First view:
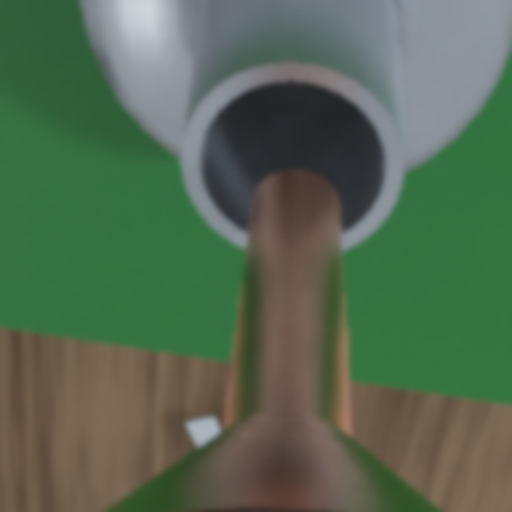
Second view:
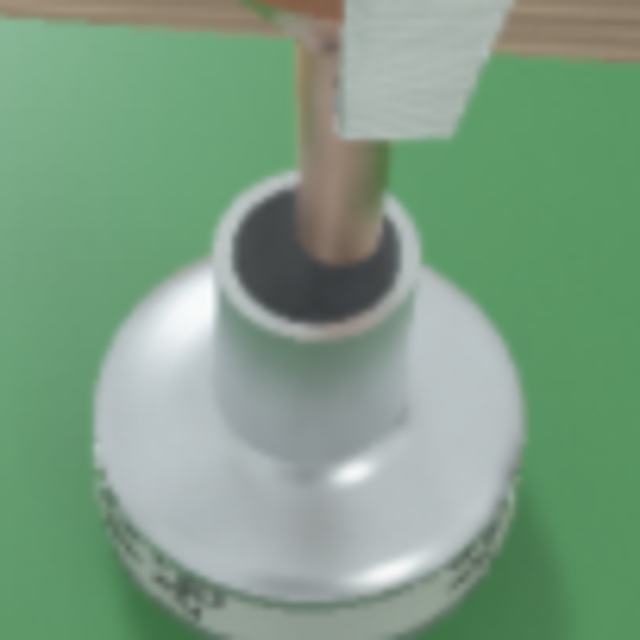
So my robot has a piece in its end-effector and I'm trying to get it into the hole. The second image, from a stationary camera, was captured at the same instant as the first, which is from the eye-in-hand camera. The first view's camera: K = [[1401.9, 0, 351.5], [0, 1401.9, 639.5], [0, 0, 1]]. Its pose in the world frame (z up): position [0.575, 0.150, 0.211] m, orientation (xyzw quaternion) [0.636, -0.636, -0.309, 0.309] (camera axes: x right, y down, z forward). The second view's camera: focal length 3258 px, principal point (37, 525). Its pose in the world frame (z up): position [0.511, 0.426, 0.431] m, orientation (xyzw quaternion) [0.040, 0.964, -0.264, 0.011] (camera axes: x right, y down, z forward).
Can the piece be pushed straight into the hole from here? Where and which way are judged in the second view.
Yes. It's lined up and straight, so guide it straight in.
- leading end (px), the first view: (295, 209)
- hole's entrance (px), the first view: (292, 167)
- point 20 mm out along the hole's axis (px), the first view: (288, 261)
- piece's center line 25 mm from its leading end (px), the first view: (291, 332)
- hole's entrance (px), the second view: (316, 253)
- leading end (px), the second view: (339, 230)
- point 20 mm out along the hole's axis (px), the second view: (321, 168)
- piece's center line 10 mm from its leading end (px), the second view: (342, 187)
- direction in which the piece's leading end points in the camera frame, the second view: [0.04, 0.51, 0.86]
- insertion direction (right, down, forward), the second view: [0.04, 0.51, 0.86]
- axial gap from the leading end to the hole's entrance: 4.6 mm
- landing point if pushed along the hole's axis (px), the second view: (338, 249)
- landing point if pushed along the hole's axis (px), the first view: (296, 188)
